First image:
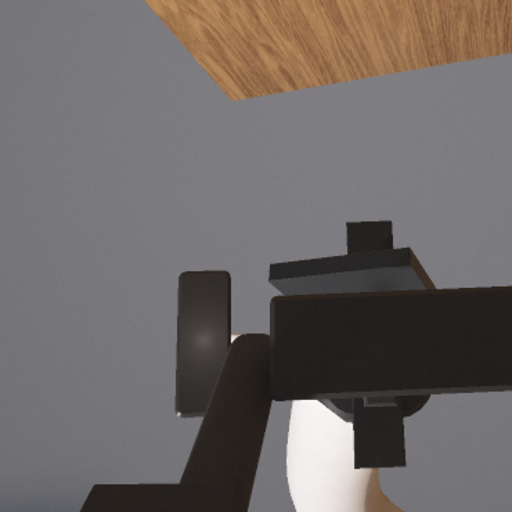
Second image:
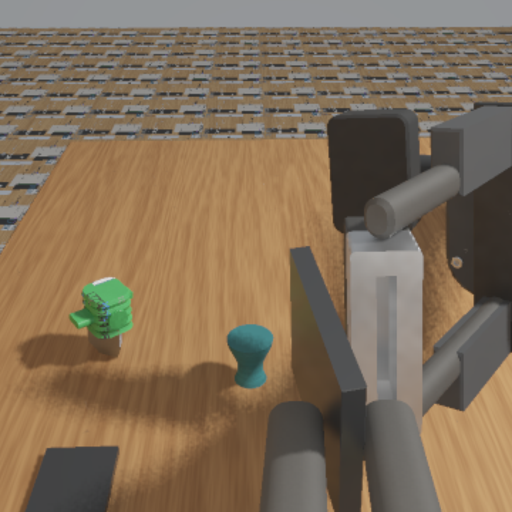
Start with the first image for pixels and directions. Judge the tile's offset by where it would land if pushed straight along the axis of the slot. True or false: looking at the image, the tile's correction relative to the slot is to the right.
True
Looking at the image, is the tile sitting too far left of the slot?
Yes
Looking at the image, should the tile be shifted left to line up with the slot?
No
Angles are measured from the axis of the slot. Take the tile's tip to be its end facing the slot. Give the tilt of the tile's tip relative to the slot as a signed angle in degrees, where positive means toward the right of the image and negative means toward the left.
-18°
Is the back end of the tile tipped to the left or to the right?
right
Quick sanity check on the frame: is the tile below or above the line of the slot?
Above
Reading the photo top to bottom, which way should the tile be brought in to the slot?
Toward the bottom
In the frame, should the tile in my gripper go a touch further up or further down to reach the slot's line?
down
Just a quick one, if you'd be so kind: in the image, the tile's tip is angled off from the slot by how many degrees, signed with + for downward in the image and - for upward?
-12°
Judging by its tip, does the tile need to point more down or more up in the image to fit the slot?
down
